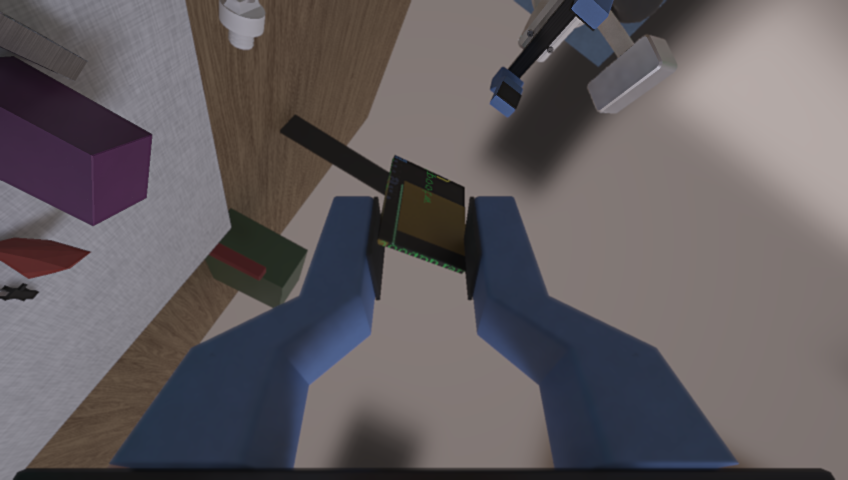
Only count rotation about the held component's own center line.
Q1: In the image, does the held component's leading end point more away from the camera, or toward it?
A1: Away
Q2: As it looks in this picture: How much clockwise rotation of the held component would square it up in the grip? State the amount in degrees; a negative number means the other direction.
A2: -28
